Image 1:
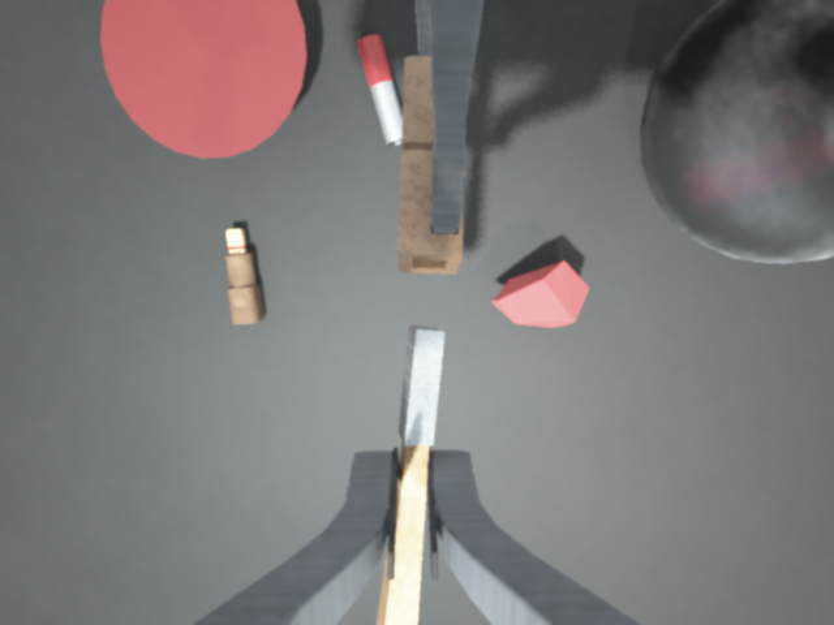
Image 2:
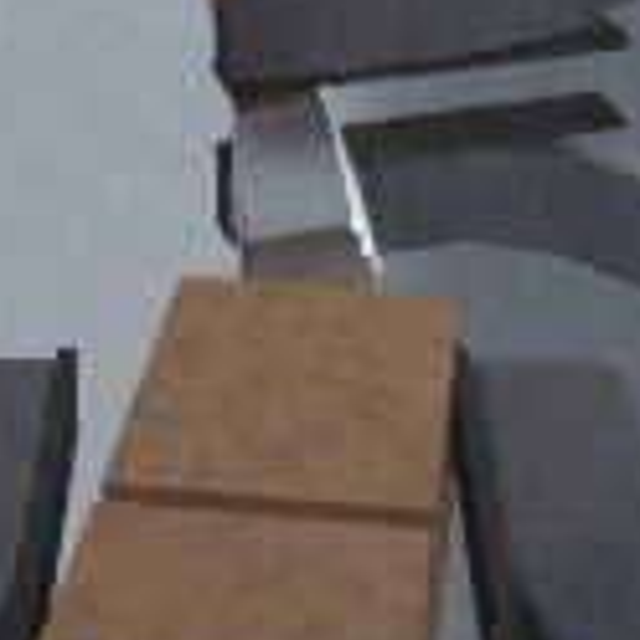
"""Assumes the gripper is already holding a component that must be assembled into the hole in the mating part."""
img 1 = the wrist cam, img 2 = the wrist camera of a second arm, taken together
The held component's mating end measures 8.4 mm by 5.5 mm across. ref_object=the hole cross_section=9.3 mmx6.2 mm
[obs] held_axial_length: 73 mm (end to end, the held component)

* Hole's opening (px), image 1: (428, 264)
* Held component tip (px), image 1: (426, 328)
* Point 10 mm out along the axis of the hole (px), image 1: (426, 317)
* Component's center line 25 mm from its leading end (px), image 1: (413, 457)
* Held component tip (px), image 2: (308, 272)
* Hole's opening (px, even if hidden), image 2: (318, 381)
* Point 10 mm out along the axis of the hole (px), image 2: (339, 291)
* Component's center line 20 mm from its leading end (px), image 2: (287, 150)
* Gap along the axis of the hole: 12 mm
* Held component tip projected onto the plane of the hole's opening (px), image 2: (281, 377)
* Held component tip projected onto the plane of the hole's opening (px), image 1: (428, 267)
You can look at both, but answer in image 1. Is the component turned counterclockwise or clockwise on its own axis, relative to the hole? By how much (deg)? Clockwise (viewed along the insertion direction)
10 degrees clockwise
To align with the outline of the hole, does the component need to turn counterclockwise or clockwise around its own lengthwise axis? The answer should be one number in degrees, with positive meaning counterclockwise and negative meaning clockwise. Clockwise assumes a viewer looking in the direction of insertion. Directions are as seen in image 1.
10
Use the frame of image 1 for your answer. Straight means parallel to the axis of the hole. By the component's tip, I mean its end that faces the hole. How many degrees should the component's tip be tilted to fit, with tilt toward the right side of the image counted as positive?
-4°
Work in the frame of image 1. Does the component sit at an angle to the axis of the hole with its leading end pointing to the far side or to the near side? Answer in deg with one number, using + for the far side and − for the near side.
-11
